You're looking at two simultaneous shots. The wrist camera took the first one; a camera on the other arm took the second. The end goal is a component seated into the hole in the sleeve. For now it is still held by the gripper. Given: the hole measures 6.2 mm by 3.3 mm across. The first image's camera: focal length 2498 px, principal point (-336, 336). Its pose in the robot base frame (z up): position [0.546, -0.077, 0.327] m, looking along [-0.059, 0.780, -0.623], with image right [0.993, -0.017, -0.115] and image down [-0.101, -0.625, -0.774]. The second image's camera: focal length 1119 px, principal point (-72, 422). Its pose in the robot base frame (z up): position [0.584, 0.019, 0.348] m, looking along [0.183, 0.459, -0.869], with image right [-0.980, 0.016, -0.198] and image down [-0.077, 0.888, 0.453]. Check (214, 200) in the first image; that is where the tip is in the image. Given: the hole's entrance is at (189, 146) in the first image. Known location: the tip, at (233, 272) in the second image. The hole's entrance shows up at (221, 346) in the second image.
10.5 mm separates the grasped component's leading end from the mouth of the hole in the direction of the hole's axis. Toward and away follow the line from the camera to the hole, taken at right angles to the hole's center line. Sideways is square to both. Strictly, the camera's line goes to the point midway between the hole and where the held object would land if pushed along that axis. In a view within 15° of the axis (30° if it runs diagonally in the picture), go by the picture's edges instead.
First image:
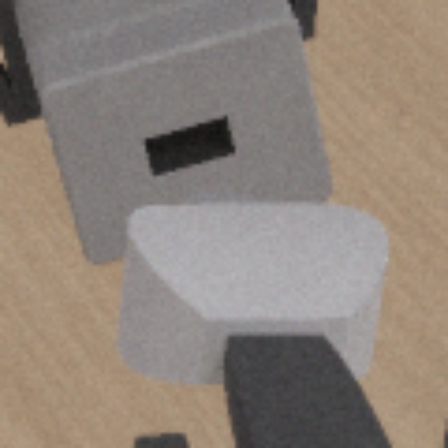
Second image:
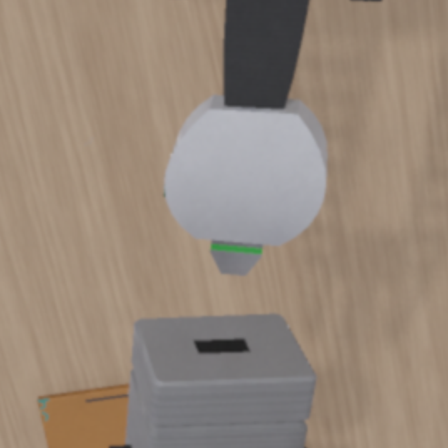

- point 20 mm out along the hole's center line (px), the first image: (244, 286)
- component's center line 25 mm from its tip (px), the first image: (292, 399)
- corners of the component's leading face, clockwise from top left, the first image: (195, 192), (235, 192), (233, 208), (193, 209)
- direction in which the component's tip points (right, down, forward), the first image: [0.00, -0.53, 0.85]
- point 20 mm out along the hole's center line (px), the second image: (241, 190)
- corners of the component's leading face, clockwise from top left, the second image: (221, 268), (246, 271), (245, 276), (220, 273)
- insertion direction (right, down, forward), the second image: [0.04, 0.83, 0.56]
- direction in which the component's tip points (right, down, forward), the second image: [0.04, 0.83, 0.56]
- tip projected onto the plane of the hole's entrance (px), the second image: (223, 351)
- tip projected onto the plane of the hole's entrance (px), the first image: (186, 131)

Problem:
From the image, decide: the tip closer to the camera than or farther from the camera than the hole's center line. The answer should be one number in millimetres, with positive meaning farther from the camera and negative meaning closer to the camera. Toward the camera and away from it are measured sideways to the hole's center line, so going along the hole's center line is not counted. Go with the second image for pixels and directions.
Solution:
-1.3

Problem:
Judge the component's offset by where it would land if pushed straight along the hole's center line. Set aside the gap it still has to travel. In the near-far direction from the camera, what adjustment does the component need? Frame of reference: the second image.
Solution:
Move it farther from the camera.

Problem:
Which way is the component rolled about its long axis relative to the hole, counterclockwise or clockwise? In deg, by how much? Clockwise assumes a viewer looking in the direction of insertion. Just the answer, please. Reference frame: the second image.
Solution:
clockwise, 18°

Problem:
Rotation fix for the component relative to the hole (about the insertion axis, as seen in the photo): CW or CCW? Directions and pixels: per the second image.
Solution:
CCW

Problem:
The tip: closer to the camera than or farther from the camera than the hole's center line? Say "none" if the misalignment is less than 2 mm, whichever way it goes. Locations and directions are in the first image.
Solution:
none
